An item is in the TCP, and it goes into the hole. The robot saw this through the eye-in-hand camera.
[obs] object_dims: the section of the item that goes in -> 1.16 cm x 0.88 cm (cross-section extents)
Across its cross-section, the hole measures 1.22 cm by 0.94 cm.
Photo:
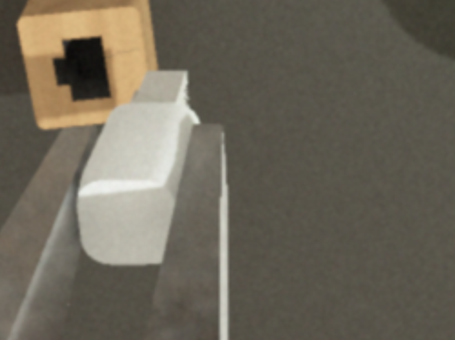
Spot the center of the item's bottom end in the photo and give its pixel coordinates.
(169, 102)
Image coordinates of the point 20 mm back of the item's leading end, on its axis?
(150, 157)
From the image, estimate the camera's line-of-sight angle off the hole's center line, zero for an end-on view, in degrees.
24
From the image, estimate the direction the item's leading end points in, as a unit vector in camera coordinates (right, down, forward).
[0.04, -0.39, 0.92]
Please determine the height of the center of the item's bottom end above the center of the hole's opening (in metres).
0.014
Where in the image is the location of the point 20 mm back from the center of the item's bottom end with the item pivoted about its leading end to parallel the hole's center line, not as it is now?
(164, 157)
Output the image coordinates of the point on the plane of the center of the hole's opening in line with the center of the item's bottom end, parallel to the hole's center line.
(171, 69)
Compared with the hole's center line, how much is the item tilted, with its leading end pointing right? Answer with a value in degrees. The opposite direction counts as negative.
6
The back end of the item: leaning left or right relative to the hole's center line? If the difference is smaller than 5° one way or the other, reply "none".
left
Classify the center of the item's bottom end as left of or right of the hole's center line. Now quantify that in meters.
0.015 m right
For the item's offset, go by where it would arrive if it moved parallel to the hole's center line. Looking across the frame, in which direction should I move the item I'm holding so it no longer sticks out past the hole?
To the left.
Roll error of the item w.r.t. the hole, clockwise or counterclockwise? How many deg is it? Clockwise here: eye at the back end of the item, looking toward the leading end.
3° clockwise
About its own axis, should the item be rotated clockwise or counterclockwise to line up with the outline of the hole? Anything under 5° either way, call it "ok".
ok
